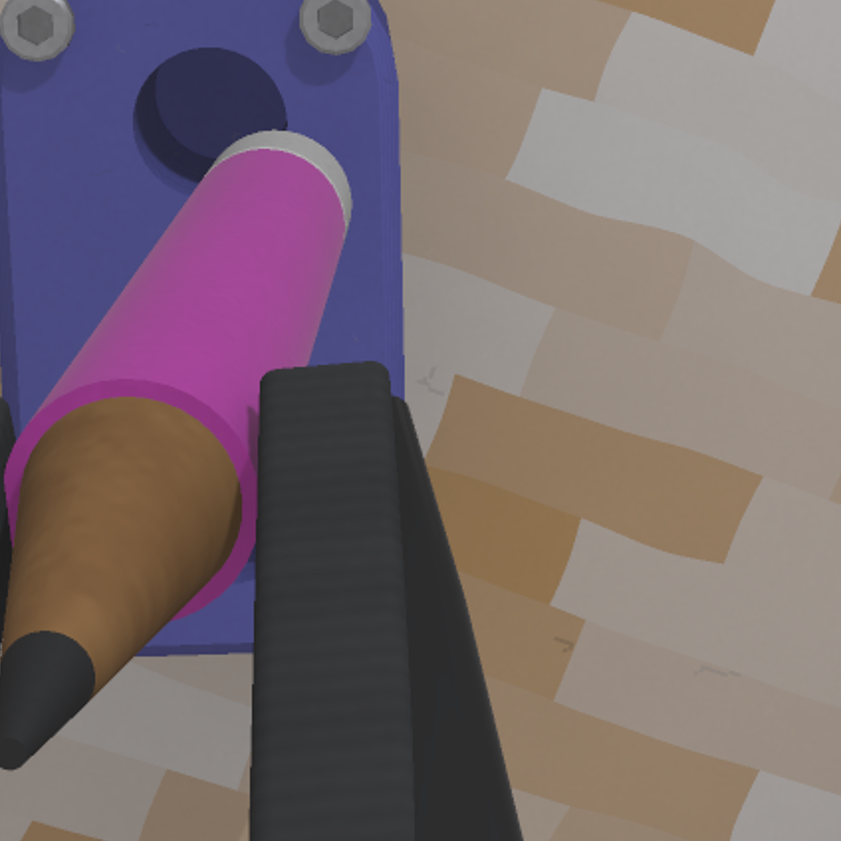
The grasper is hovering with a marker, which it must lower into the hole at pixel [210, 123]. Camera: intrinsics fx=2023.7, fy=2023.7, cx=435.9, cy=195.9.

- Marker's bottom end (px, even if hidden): (278, 201)
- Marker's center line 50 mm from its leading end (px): (202, 357)
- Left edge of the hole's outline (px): (132, 124)
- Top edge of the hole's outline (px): (208, 47)
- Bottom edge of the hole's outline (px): (211, 199)
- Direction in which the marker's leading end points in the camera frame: [0.02, -0.19, 0.98]

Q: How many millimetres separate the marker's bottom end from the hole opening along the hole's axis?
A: Unclear from nearly end-on: probably 0 to 10 mm. A side view would settle it.
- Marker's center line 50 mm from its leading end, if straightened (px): (250, 352)
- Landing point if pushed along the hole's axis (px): (280, 189)

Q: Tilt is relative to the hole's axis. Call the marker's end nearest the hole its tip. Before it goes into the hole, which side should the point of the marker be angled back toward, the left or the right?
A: It should be angled back toward the left.

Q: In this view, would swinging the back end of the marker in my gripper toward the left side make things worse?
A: Yes

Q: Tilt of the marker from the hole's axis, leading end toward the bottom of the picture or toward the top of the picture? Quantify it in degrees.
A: 0°

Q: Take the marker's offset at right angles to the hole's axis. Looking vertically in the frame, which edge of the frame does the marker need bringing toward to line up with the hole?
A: The top edge

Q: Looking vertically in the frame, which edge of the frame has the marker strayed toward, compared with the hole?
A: The bottom edge
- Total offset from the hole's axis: 8.6 mm
